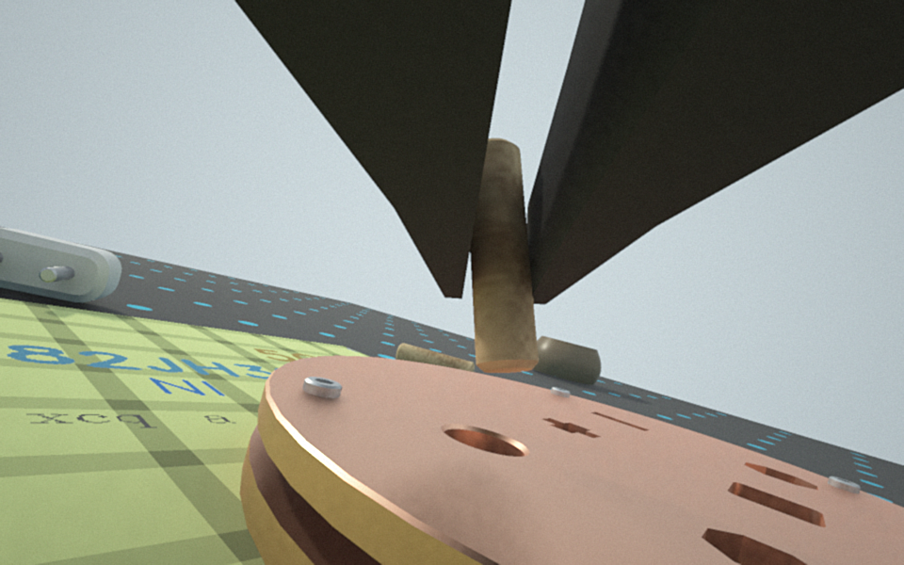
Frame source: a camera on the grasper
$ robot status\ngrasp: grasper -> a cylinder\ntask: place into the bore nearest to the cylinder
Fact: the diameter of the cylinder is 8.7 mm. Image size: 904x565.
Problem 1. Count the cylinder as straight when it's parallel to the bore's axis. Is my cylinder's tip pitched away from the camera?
No.

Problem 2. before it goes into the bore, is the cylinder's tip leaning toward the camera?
yes

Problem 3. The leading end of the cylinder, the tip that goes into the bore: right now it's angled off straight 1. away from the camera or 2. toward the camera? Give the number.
2

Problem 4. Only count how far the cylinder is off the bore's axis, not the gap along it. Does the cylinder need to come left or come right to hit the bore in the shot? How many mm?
Left, 0.8 mm

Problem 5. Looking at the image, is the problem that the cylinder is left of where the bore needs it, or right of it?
It's right of it.

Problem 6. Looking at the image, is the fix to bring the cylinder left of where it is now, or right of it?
The fix is to bring it left.

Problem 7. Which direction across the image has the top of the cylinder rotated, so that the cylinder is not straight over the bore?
Left

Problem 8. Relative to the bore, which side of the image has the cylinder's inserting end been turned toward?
Right
